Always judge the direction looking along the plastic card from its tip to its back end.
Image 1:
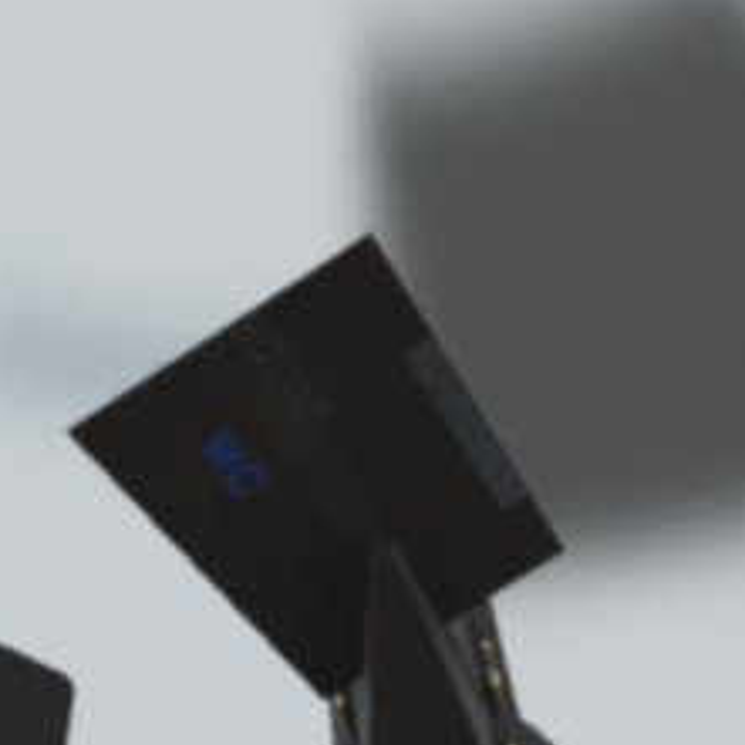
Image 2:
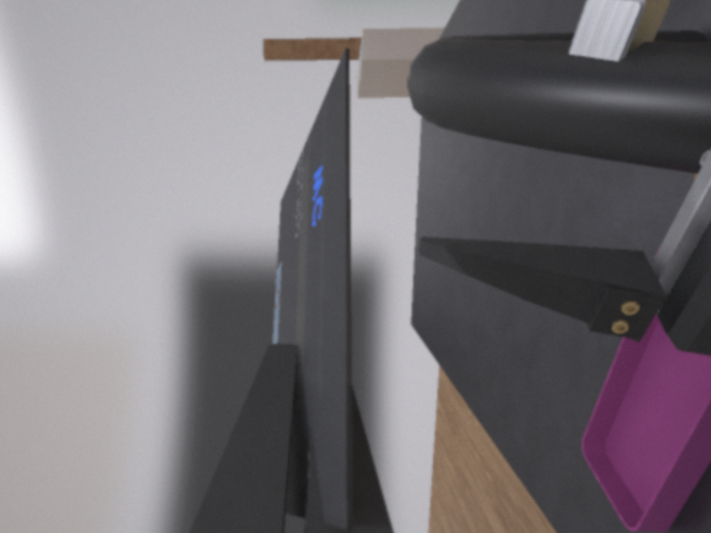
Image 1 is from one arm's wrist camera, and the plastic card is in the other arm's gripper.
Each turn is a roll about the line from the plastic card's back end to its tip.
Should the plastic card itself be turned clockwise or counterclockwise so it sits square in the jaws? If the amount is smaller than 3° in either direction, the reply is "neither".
clockwise

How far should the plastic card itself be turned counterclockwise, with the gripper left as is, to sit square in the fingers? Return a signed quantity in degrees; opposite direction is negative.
-15
